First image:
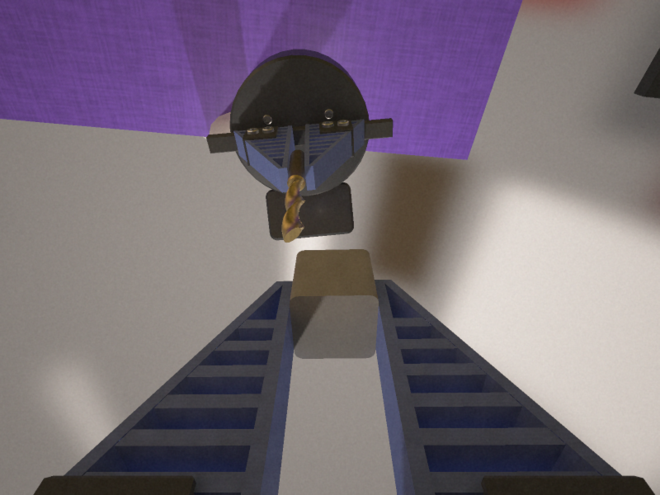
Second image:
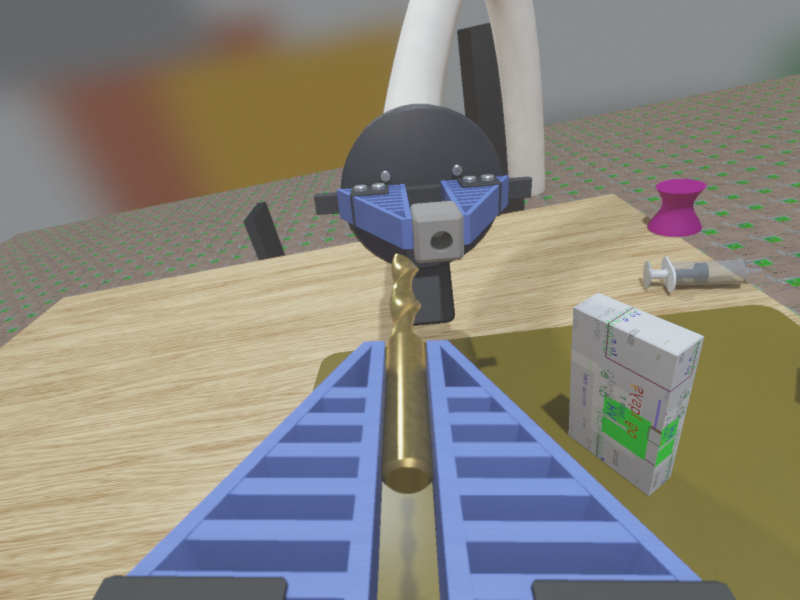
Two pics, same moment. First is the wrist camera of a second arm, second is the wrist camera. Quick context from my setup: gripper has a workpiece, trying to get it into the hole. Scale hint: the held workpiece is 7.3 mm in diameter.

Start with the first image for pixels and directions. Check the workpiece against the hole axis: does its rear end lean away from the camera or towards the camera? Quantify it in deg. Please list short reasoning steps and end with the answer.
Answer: Leading end at (292, 235)
50 mm back along its center line: (297, 171)
If it were straight, that would be at (302, 179)
The difference has a component of 7.8 px towards the camera
At about 2.22 px/mm, that's 7.8 / 2.22 = 3.5 mm
Its rear end leans asin(3.5 / 50) = 4° that way, so its leading end points away from the camera
Answer: towards, 4 deg
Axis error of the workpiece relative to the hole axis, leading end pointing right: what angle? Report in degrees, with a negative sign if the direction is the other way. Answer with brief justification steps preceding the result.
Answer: Leading end at (292, 235)
50 mm back along its center line: (297, 171)
If it were straight, that would be at (302, 179)
The difference has a component of 6.2 px left
At about 2.32 px/mm, that's 6.2 / 2.32 = 2.7 mm
Its rear end leans asin(2.7 / 50) = 3° that way, so its leading end points right
Answer: 3
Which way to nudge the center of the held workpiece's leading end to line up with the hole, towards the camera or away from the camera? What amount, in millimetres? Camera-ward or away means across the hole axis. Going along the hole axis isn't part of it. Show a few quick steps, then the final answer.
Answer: The first image: leading end at (292, 235), hole at (336, 273)
The second image: leading end at (404, 262), hole at (441, 241)
Let g be the gap along the axis, d the offset away from the first image's camera, and s the offset to the right in the first image
s ≈ -12.7 mm
In the first image it looks 12.1 mm out along the axis: 0.58 g - 0.81 d - 0.11 s = 12.1
In the second image it looks 1.5 mm out along the axis: 0.34 g - 0.92 d + 0.19 s = 1.5
Solving: g = 25.9 mm, d = 5.3 mm
Answer: towards, 5.3 mm
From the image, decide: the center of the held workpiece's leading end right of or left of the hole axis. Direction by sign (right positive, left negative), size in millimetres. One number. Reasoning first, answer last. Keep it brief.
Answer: Leading end at (292, 235), hole at (336, 273)
Gap along the axis ≈ 26.2 mm
Pushed straight in, it lands at (282, 286)
Its miss has a component of 52.2 px left
Scale that way ≈ 4.1 px/mm
Offset = 52.2 / 4.1 = 12.7 mm
Answer: -12.7
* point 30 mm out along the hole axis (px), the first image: (334, 217)
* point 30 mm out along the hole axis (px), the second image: (455, 277)
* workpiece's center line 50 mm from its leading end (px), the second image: (406, 389)
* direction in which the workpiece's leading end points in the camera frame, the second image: [0.02, -0.51, 0.86]
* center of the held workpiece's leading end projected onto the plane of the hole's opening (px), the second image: (401, 234)
